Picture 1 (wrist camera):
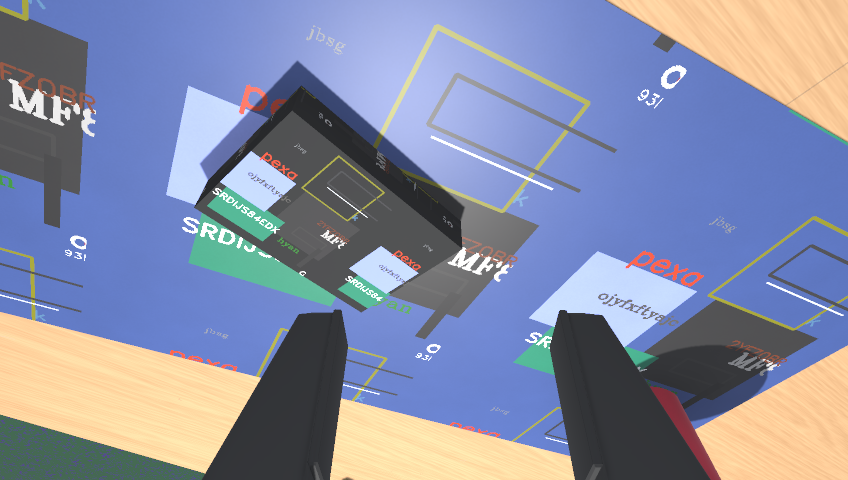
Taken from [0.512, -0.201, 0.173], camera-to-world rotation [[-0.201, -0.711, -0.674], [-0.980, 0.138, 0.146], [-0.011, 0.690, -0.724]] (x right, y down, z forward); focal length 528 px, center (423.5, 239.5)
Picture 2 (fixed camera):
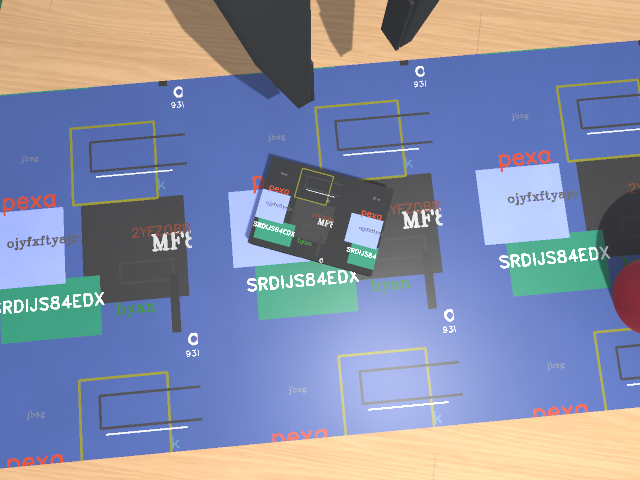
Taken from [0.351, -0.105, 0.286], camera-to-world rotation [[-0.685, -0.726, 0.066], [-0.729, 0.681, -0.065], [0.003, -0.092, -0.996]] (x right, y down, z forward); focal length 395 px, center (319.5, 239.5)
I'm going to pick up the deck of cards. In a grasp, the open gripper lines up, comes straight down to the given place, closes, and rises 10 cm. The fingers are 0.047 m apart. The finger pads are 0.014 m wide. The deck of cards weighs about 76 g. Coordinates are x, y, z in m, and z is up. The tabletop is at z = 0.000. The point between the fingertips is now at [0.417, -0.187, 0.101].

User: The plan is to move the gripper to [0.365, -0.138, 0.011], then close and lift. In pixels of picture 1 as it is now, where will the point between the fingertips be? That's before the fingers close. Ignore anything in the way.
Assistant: [353, 242]

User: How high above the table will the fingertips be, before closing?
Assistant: 0.011 m

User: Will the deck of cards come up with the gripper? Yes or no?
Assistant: No

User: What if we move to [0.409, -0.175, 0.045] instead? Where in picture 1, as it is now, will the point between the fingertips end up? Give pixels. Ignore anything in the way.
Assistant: [412, 204]

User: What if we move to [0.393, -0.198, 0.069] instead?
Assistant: [496, 284]

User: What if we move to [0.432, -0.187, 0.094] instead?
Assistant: [436, 260]

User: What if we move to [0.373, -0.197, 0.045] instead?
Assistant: [494, 271]

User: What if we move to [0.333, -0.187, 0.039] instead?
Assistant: [479, 326]

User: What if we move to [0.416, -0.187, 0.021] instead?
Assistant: [443, 137]

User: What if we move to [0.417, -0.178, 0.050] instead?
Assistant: [415, 194]
